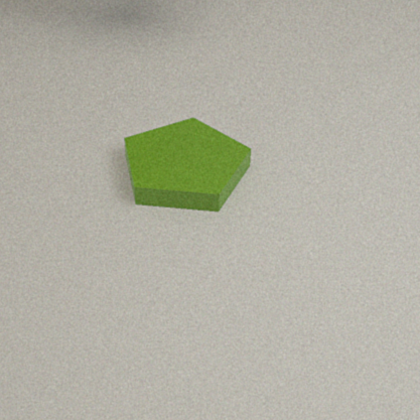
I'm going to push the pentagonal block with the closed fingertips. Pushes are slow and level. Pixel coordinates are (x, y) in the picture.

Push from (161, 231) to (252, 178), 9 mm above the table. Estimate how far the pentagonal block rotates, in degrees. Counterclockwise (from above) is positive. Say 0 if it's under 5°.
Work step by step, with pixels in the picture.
In the picture, it goes mostly right.
The center of mass is at (184, 164).
The push's line passes below the center of mass.
Pushing right, below the center of mass, turns it counterclockwise.
Answer: 29
